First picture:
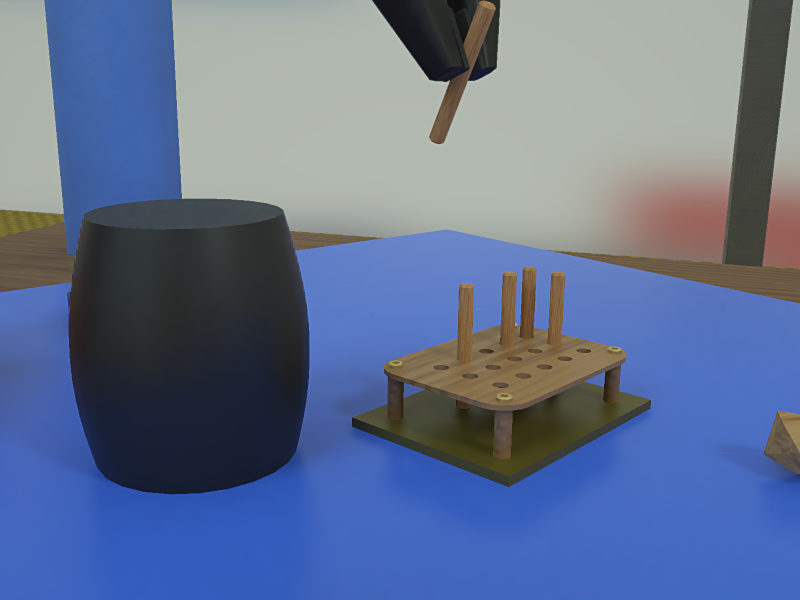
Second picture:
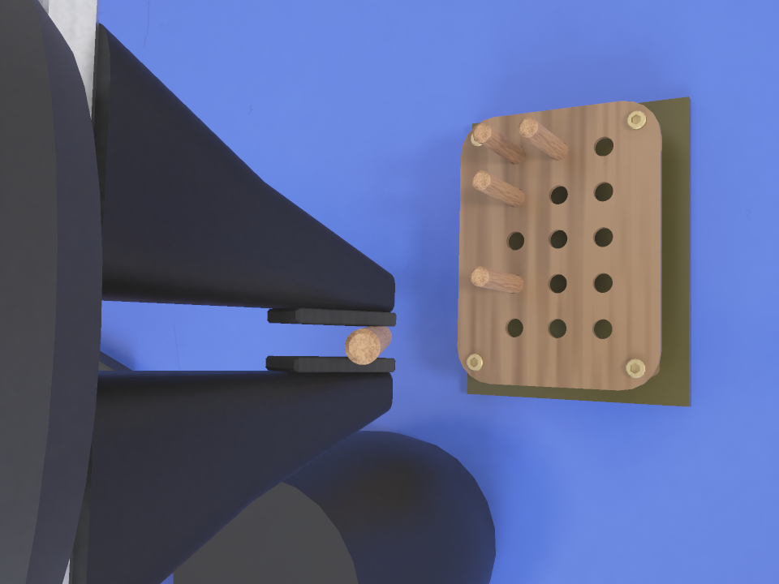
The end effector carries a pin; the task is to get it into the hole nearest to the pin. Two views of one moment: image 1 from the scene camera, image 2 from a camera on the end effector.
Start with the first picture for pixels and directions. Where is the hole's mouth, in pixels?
(441, 367)
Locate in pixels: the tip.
(436, 141)
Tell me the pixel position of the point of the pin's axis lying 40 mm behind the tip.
(487, 6)
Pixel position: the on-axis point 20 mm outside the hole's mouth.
(442, 304)
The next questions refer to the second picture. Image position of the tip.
(379, 336)
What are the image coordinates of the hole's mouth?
(514, 327)
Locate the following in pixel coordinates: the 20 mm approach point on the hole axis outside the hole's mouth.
(484, 325)
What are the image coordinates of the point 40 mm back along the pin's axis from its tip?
(362, 346)
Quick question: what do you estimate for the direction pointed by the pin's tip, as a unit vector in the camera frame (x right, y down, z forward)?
[0.04, 0.02, 1.00]
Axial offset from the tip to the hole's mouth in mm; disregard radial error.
68.9 mm
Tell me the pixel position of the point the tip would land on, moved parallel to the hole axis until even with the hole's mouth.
(511, 341)
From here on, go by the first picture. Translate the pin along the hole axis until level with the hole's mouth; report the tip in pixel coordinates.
(431, 369)
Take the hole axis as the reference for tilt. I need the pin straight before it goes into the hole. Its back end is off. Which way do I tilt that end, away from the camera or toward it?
Away from the camera.
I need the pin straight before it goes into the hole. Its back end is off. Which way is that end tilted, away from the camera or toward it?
Toward the camera.
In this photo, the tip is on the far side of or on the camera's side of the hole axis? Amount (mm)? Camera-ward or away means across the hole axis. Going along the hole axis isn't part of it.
camera's side, 2.2 mm
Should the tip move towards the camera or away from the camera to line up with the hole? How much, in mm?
away, 2.2 mm
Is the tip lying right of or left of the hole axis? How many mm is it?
left, 2.8 mm
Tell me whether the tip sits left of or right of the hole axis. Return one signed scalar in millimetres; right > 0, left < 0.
-2.8
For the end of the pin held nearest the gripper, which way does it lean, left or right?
right
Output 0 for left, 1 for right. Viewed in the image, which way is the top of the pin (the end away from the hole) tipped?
1
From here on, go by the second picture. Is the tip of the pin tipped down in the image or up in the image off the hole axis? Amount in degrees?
up, 1°
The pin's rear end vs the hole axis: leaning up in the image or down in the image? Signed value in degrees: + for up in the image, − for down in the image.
-1
